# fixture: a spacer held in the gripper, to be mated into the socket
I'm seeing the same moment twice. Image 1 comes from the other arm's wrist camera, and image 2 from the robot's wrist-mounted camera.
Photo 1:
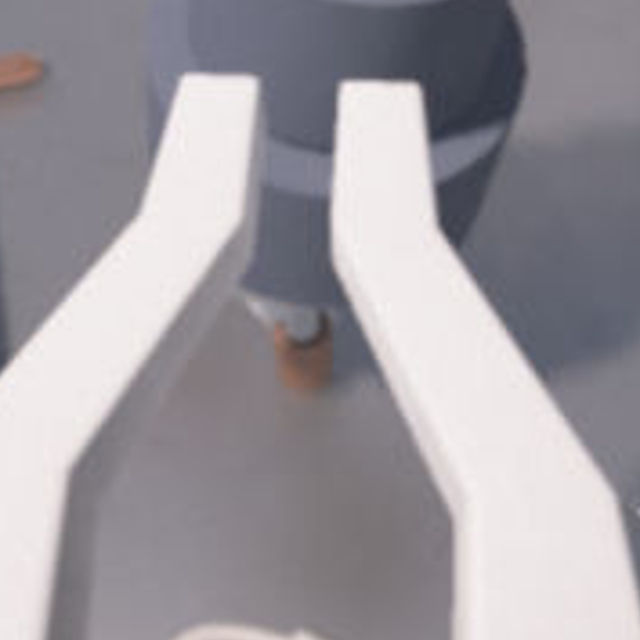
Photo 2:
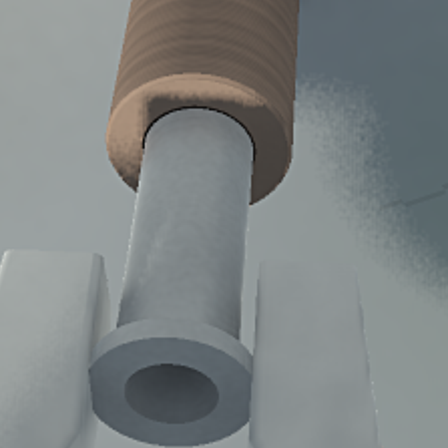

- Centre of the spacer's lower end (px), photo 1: (301, 325)
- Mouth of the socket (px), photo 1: (301, 326)
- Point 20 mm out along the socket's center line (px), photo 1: (298, 286)
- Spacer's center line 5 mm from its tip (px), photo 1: (300, 316)
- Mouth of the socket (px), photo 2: (198, 149)
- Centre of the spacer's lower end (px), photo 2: (199, 150)
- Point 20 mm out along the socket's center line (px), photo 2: (180, 306)
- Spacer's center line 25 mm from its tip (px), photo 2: (176, 351)
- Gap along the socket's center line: 0.2 mm
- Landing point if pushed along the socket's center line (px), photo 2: (199, 149)
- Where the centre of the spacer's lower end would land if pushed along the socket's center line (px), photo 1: (301, 325)

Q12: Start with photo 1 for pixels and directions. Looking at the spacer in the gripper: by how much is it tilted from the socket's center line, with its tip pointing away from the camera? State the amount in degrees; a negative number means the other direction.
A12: -0.1

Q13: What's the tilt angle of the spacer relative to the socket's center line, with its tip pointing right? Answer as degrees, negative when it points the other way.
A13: -0.1

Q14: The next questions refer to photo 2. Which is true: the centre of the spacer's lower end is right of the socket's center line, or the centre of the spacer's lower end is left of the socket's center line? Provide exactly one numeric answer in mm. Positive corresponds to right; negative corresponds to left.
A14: 0.0
